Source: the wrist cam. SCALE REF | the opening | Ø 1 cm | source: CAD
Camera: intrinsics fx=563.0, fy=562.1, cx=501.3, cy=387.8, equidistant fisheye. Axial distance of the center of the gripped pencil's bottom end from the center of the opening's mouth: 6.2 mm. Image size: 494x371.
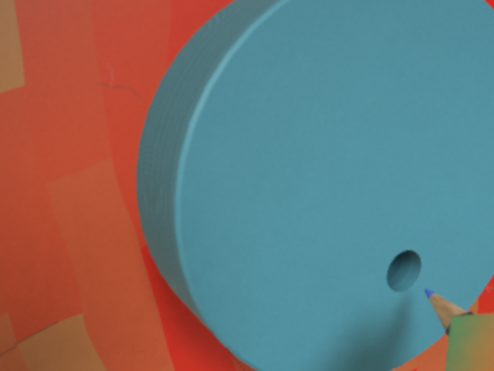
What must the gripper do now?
Tilt the gripped pencil's back end 10 deg up in the image and 13 deg farther from the camera, pivoting on its leading end. Move the gripped pencil 1.4 mm up in the image and 2.2 mm closer to the camera. Then guide it straight in.
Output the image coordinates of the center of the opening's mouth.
[404, 271]
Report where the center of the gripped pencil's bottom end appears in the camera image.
[425, 289]
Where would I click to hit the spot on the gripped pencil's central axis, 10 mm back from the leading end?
[445, 310]
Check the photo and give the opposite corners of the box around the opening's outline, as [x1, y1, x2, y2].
[386, 250, 421, 292]
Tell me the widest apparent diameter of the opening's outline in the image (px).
45 px
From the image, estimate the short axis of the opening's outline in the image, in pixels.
31 px
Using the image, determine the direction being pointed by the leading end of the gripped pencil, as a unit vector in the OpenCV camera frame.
[-0.52, -0.56, 0.65]
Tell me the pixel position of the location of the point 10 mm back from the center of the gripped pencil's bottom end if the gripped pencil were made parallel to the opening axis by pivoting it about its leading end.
[457, 306]
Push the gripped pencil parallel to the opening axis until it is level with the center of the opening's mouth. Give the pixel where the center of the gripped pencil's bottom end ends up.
[407, 279]
